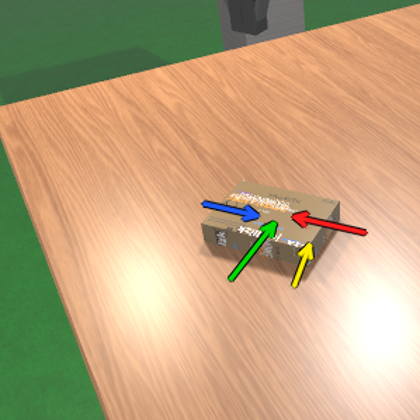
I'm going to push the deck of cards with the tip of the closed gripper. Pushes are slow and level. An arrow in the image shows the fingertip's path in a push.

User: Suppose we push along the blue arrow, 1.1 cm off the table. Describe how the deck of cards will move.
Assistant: It slides along with almost no turn.
